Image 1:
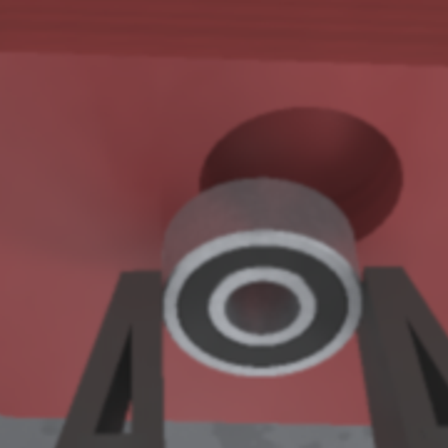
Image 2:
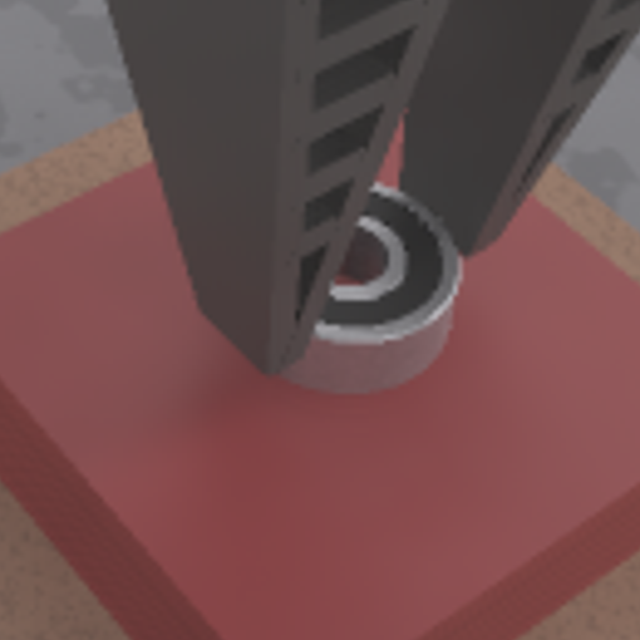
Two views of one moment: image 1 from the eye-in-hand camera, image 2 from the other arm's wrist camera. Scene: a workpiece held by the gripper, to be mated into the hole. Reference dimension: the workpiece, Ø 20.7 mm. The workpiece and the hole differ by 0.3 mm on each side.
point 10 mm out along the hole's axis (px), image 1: (311,265)
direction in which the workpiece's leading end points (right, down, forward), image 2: [-0.03, 0.73, 0.68]
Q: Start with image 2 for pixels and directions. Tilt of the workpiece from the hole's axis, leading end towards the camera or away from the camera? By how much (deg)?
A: towards, 1°
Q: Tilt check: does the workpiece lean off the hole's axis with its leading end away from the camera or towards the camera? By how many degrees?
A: towards, 1°
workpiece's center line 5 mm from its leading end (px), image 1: (261,290)
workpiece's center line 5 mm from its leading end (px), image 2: (344,270)
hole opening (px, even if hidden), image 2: (303,234)
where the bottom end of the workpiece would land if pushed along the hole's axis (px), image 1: (258,247)
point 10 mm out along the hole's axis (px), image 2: (315,160)
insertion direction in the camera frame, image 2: [-0.06, 0.72, 0.69]
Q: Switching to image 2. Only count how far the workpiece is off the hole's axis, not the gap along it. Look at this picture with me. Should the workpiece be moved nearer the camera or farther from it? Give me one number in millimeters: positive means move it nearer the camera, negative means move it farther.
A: -9.0 mm
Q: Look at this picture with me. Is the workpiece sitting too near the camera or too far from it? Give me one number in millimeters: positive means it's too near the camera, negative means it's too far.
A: +9.0 mm
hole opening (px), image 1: (300,184)
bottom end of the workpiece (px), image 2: (338,307)
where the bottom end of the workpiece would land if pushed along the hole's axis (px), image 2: (338,311)
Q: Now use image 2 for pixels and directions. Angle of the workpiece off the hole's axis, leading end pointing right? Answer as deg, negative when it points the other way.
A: 2
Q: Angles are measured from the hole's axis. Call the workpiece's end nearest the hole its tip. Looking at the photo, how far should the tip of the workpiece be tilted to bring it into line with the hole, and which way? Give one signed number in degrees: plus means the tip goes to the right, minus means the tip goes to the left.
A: -2°
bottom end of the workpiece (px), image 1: (258,251)
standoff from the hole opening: 0.5 mm
